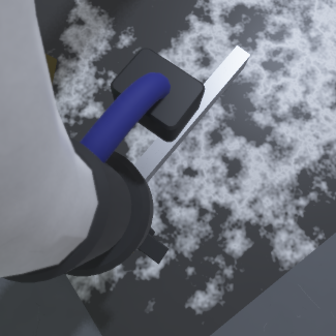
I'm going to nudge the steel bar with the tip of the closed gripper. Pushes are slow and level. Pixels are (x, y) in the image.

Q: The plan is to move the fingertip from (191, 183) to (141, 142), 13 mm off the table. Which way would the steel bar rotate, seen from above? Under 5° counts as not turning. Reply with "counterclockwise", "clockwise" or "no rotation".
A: clockwise
